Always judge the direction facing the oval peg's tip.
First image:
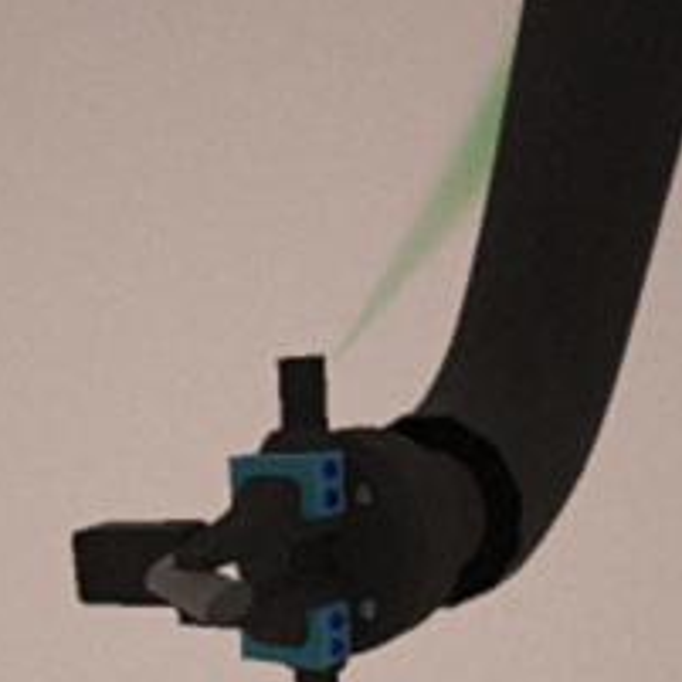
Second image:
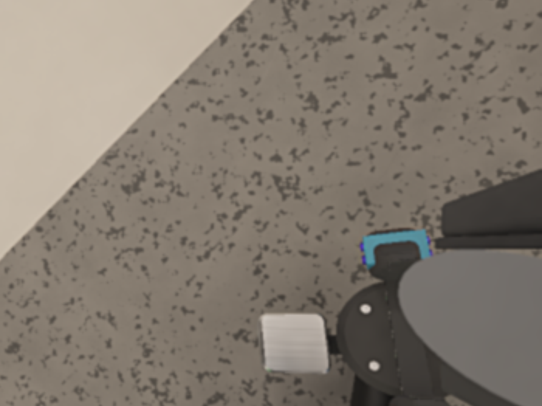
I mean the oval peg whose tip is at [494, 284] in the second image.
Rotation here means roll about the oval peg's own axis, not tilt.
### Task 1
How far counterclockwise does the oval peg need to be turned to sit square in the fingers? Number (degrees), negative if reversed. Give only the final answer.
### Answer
-29.8

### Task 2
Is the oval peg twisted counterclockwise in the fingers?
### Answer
yes
